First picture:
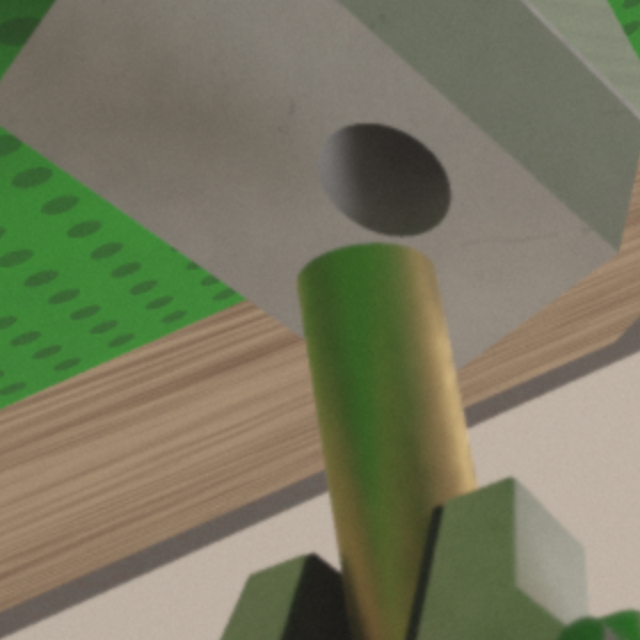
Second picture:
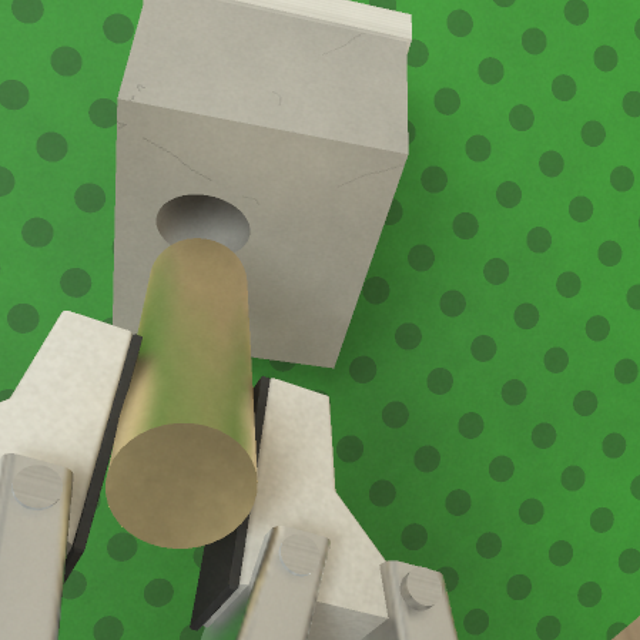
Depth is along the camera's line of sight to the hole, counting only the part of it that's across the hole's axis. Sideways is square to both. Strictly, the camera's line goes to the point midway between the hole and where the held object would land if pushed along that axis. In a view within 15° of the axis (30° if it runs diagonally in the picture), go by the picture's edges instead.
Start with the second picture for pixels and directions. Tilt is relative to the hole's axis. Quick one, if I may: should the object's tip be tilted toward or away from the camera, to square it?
Toward
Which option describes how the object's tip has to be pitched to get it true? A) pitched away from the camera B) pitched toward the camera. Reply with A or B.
B
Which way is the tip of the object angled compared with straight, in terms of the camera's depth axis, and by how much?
Away from the camera, 30°
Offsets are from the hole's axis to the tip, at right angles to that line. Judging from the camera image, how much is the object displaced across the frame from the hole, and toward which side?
1 mm toward the right
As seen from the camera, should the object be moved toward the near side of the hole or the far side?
far
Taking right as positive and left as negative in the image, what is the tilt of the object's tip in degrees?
-2°
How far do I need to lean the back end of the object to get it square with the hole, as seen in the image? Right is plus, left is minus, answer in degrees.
-2°
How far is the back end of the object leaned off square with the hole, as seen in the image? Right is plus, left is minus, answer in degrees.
2°
